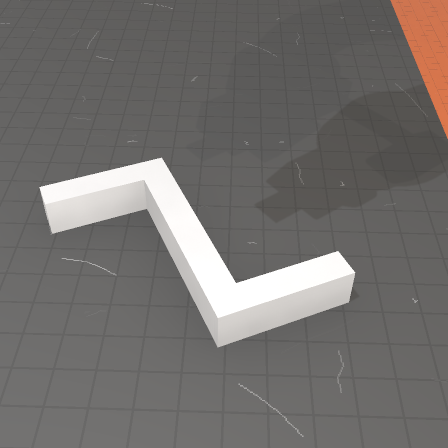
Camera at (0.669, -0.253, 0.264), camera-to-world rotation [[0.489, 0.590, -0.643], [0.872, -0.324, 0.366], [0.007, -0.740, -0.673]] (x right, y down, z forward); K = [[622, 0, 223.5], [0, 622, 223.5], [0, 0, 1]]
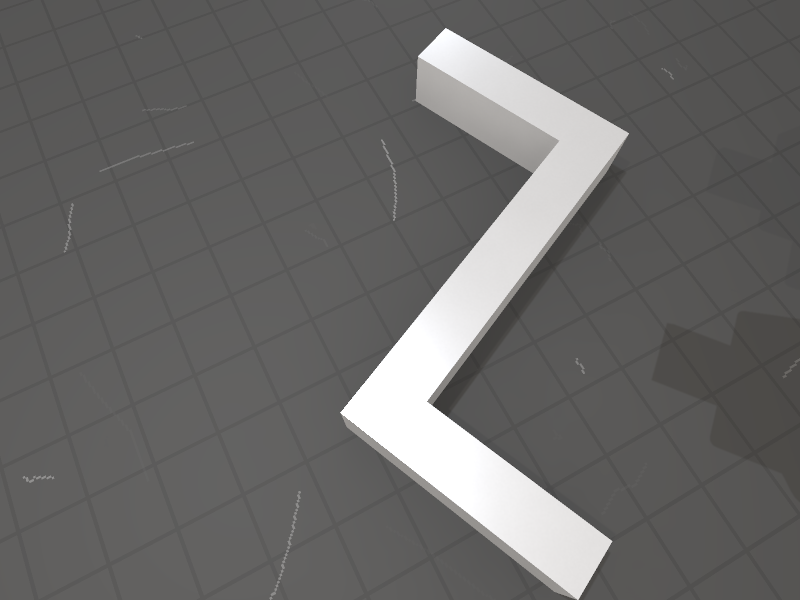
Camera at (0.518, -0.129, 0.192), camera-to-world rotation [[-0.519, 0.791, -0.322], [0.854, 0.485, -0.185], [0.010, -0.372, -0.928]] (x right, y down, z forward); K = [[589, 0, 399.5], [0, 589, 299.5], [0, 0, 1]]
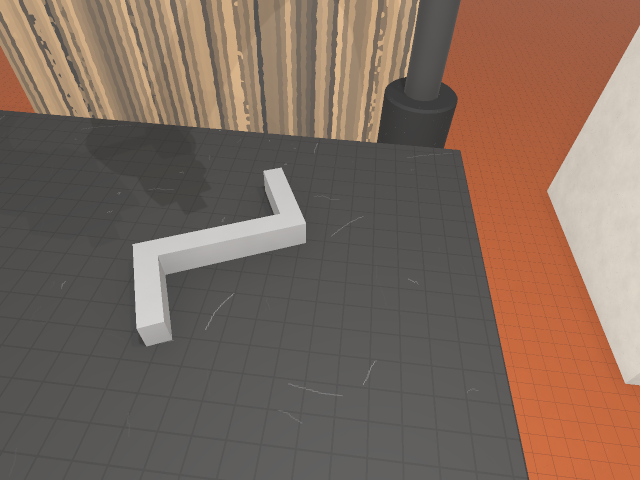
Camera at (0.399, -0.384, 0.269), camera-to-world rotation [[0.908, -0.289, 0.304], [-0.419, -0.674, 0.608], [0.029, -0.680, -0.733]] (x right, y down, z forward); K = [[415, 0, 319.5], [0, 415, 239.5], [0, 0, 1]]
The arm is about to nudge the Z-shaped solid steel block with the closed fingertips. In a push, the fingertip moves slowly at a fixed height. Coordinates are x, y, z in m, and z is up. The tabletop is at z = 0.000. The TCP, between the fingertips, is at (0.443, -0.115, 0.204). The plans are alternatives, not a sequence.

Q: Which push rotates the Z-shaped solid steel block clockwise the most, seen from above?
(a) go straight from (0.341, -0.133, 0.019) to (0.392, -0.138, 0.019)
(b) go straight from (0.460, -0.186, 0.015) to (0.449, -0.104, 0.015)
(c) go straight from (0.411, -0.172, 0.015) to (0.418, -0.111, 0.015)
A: (c)

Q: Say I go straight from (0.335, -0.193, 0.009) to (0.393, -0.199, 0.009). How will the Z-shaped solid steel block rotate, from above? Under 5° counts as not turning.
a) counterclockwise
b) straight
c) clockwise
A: a

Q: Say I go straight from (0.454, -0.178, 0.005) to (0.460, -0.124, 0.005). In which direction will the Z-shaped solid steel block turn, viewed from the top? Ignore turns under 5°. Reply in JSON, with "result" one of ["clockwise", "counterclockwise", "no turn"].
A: {"result": "counterclockwise"}

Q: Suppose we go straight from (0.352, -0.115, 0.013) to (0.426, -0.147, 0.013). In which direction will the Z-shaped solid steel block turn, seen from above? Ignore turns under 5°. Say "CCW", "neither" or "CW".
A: CCW

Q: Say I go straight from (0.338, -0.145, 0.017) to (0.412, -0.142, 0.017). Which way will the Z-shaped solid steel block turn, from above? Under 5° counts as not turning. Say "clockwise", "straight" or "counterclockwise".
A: straight
